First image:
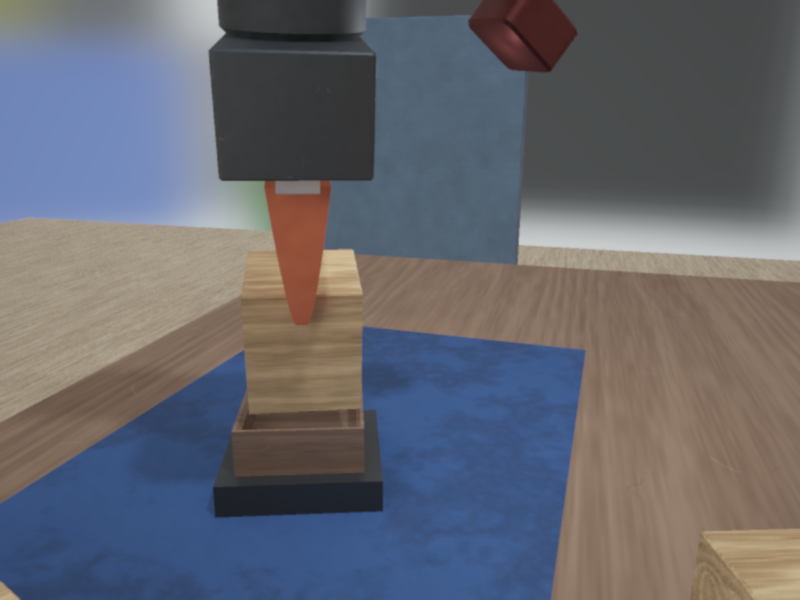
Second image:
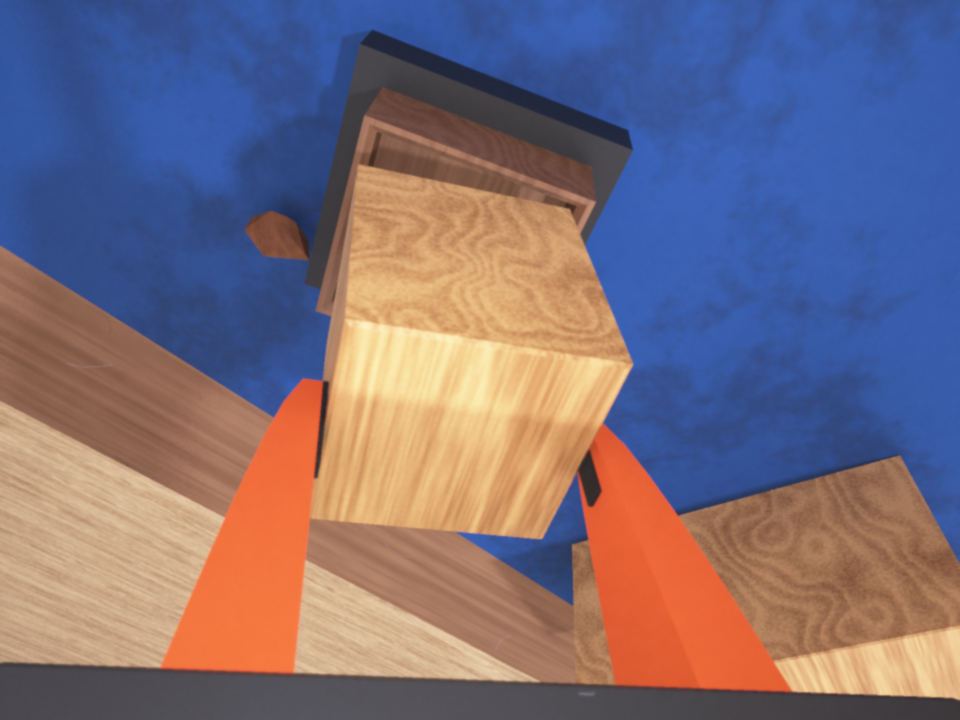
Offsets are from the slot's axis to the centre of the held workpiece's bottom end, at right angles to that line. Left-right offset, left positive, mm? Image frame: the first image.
-1.5 mm
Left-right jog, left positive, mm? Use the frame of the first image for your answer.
1.5 mm
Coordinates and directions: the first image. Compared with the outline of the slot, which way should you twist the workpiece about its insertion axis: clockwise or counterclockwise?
Twist it clockwise.
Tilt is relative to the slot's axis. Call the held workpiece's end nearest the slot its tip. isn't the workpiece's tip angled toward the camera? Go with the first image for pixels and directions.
no
